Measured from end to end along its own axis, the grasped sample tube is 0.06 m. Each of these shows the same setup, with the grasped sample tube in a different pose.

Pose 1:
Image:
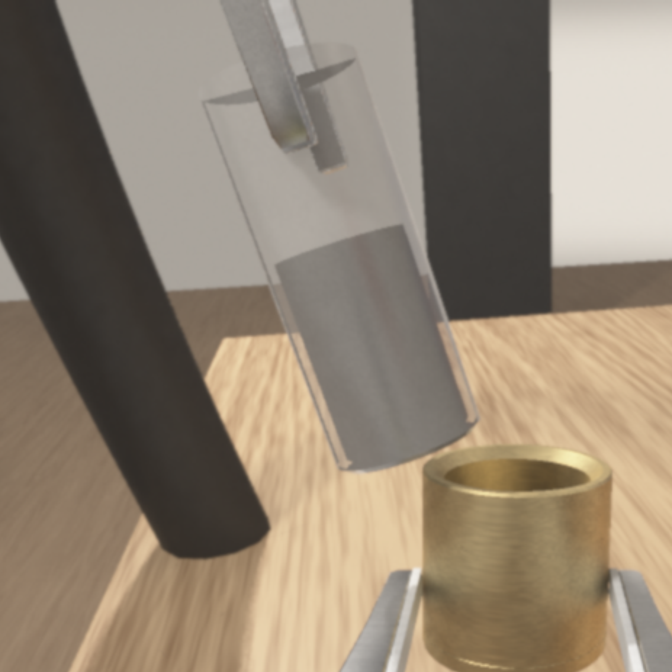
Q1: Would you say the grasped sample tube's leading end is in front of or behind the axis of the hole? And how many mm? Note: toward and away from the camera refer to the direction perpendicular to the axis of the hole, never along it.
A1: in front, 3 mm
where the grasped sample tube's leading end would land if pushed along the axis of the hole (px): (411, 471)
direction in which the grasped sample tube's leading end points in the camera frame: [0.31, 0.94, 0.18]

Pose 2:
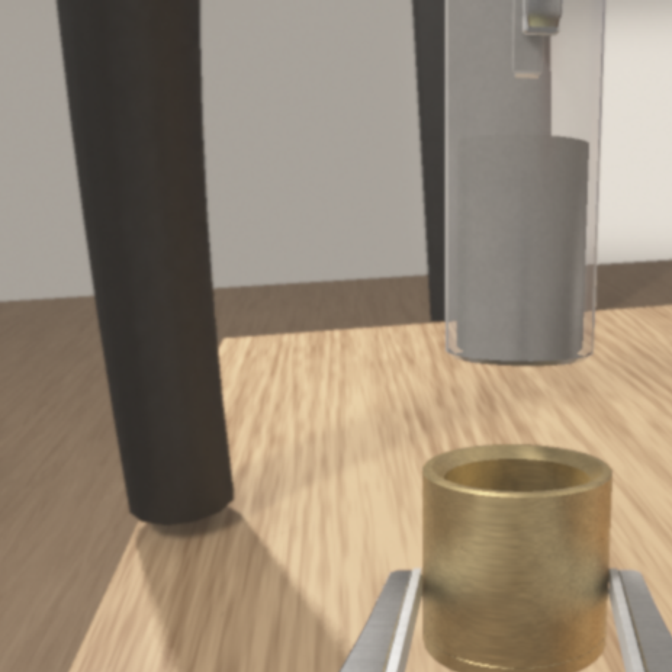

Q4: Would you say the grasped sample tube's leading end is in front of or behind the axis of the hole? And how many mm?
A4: 0 mm

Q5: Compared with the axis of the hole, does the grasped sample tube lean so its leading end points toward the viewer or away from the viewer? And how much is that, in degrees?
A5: 0°
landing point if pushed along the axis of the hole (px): (517, 466)
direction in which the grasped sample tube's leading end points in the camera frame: [-0.02, 0.98, 0.18]

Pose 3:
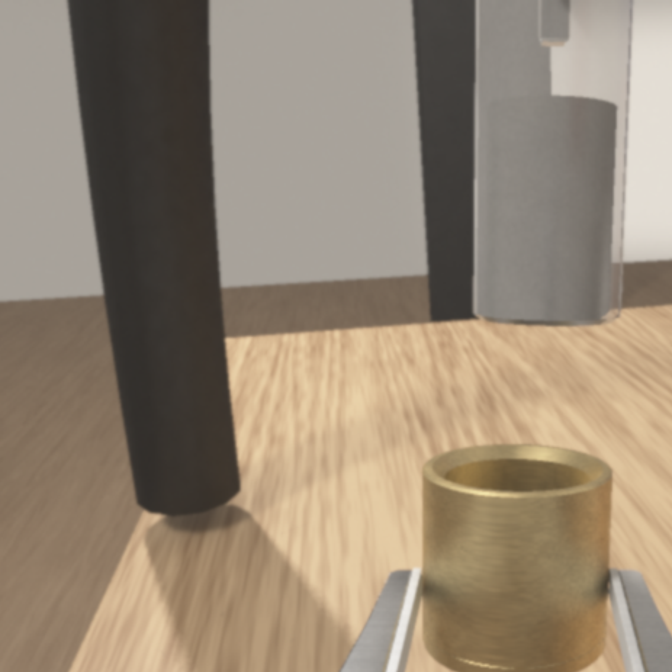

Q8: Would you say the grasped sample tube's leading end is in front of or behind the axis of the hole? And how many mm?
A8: behind, 3 mm

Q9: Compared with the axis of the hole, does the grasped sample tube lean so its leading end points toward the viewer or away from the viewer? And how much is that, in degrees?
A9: 0°
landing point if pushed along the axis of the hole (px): (543, 462)
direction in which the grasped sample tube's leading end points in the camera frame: [-0.02, 0.98, 0.18]

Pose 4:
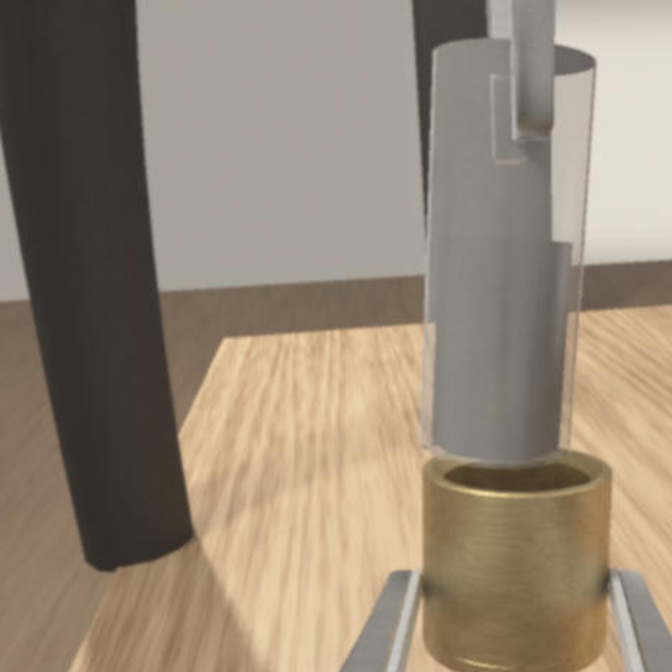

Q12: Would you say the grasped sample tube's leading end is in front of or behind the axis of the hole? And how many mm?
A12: in front, 4 mm

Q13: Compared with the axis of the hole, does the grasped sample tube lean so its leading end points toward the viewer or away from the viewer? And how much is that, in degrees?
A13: 0°
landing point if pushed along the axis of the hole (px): (494, 473)
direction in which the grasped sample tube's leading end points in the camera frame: [-0.06, 0.98, 0.18]

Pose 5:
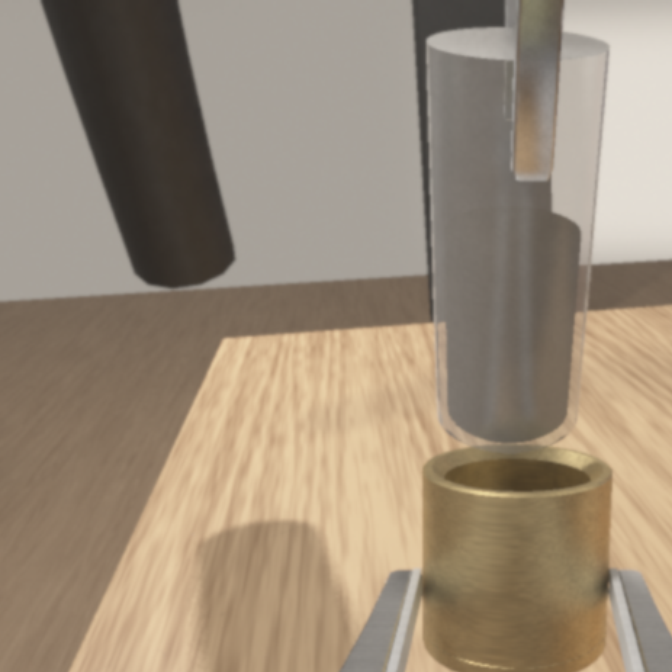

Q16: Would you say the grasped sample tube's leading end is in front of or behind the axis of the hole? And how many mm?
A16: behind, 5 mm

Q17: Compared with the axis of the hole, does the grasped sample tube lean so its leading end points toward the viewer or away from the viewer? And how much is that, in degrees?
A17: away, 22°
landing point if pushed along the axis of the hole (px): (506, 458)
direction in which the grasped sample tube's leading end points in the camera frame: [-0.03, 0.84, 0.54]

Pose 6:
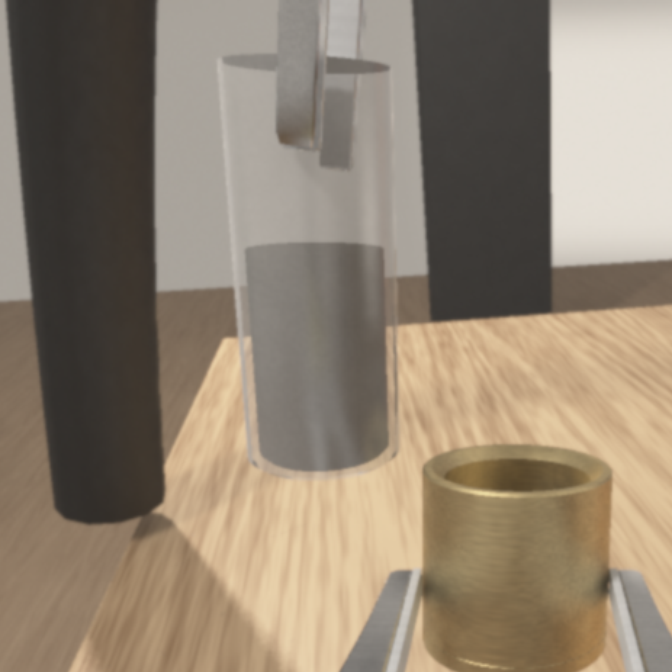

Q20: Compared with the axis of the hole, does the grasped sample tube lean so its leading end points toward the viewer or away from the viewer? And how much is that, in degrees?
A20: away, 6°
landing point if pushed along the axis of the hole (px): (326, 467)
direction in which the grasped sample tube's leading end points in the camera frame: [-0.02, 0.96, 0.28]

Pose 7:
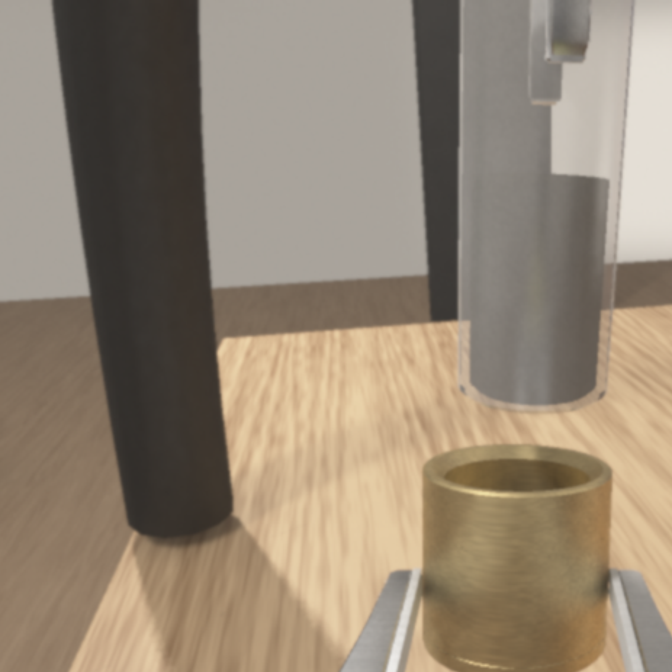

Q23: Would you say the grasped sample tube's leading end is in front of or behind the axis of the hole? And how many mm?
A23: in front, 2 mm

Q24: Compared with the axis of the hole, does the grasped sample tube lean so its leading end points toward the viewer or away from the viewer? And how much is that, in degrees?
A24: away, 8°
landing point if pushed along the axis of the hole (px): (530, 469)
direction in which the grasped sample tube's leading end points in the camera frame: [-0.03, 0.95, 0.32]

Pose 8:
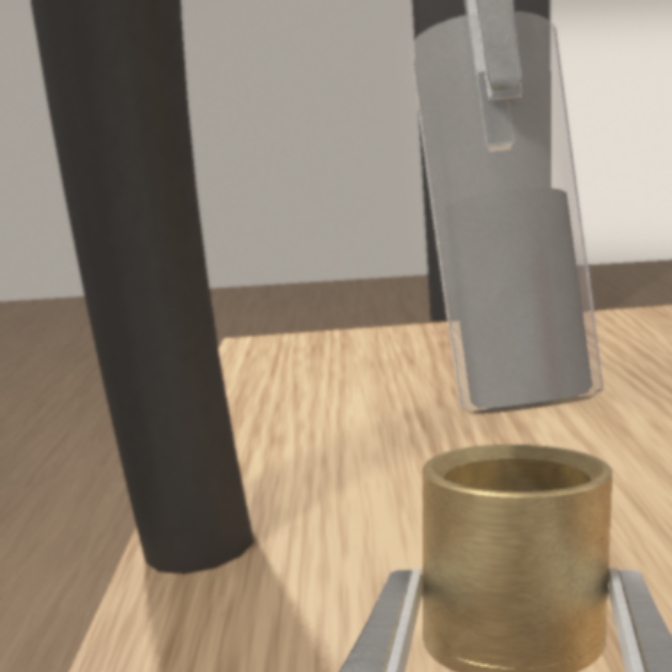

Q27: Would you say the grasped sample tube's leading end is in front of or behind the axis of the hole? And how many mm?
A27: behind, 1 mm

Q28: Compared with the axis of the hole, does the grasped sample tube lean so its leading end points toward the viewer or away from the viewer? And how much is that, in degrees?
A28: toward, 8°
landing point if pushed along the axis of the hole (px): (531, 464)
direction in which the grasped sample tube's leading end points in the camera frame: [0.14, 0.99, 0.04]
